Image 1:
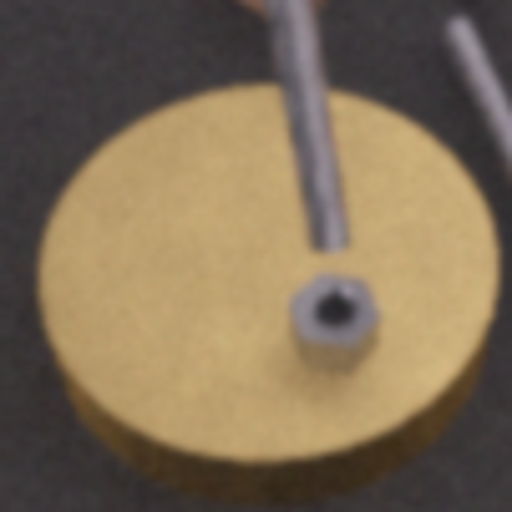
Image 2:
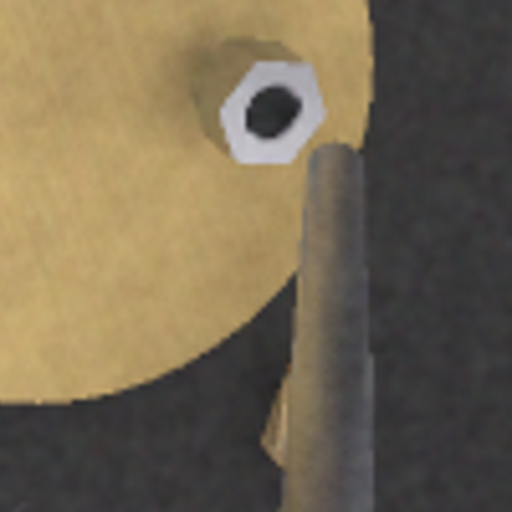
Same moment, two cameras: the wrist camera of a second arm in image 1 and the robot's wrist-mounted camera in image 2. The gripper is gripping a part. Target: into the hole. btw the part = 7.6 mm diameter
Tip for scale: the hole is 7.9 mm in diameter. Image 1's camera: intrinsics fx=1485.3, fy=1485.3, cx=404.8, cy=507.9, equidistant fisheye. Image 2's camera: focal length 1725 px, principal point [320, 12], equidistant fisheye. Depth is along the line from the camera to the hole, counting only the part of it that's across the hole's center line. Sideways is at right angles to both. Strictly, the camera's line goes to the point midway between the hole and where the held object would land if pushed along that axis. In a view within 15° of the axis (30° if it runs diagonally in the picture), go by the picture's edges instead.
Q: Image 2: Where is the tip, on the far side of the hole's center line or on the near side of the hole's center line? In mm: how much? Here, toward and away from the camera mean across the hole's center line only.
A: Near side, 0.3 mm
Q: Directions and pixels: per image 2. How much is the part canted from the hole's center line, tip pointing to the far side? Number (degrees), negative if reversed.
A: +27
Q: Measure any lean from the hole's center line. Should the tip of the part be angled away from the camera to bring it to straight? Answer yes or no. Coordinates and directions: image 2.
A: no
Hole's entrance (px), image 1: [334, 308]
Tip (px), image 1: [330, 244]
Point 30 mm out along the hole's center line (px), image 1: [334, 207]
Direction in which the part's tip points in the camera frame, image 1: [0.13, 0.81, 0.57]
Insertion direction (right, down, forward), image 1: [-0.04, 0.44, 0.90]
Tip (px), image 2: [335, 169]
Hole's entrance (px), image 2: [273, 113]
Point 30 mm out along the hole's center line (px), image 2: [383, 199]
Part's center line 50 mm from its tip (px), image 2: [331, 320]
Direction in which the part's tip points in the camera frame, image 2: [0.02, -0.22, 0.98]
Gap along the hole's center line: 19.1 mm
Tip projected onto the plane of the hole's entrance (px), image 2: [268, 117]
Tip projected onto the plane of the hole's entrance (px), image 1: [330, 306]
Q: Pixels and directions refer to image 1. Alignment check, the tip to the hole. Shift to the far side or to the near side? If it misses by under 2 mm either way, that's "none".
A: none
